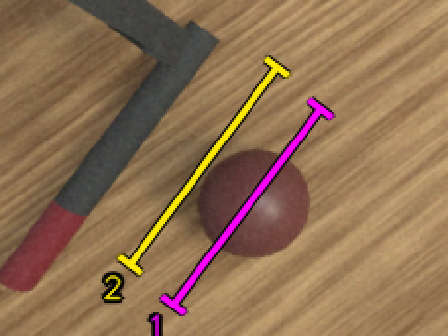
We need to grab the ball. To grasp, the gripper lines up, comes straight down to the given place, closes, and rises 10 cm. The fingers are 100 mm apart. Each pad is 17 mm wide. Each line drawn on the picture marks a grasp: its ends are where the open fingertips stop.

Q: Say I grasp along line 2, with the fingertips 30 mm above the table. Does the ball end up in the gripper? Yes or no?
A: No
